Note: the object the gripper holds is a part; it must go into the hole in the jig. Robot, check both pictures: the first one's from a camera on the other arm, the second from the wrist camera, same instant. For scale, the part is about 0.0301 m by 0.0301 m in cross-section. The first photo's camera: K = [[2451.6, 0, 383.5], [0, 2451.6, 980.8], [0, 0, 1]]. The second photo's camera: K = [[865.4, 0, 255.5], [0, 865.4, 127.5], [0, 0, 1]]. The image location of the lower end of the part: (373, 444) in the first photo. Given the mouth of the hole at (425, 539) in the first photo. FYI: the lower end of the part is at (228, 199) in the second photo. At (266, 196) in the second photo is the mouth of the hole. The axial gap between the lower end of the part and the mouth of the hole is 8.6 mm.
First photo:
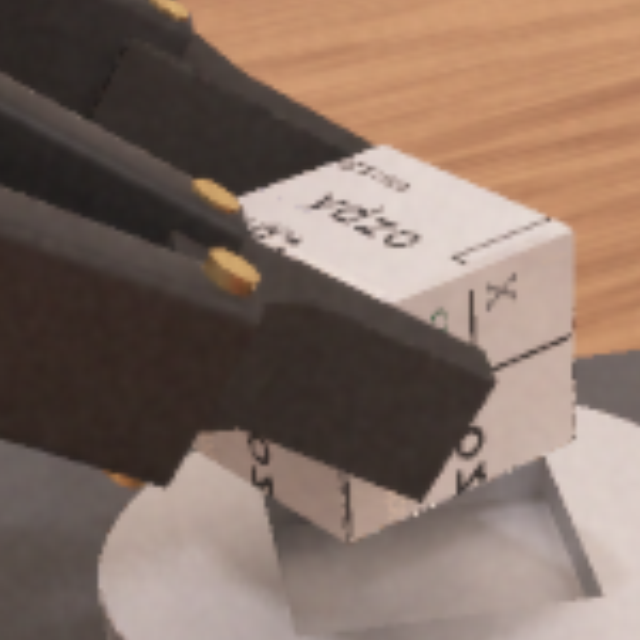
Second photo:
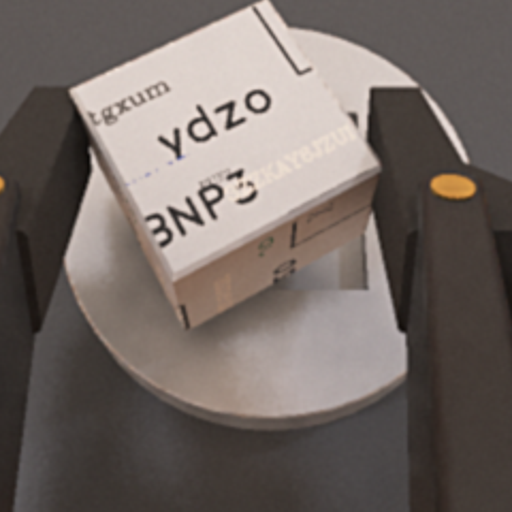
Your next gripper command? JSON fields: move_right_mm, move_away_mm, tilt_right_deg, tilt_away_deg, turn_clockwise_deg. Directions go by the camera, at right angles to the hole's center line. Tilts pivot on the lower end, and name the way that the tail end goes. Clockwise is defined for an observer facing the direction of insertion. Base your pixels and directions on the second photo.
{"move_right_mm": 6.0, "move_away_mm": 4.0, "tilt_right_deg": 0, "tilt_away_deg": 0, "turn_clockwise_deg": 29}
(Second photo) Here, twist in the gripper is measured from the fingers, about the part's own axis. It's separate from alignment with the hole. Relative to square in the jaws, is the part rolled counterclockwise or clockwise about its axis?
counterclockwise
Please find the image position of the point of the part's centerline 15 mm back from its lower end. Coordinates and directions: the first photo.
(364, 311)
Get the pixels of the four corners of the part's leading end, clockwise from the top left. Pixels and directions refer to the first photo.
(184, 443), (396, 356), (566, 445), (348, 544)
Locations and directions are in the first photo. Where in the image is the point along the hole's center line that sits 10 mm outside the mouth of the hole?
(420, 454)
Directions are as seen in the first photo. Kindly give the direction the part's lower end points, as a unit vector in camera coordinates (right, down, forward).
[0.06, 0.76, 0.65]
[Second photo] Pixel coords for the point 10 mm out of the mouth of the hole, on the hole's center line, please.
(267, 171)
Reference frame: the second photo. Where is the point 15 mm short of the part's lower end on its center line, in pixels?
(225, 156)
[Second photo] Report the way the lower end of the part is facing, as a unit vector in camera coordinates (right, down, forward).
[0.00, 0.46, 0.89]
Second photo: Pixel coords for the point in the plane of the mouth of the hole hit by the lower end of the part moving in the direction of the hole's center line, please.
(230, 220)
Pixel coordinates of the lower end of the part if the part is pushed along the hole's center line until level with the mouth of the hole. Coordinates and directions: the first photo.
(378, 516)
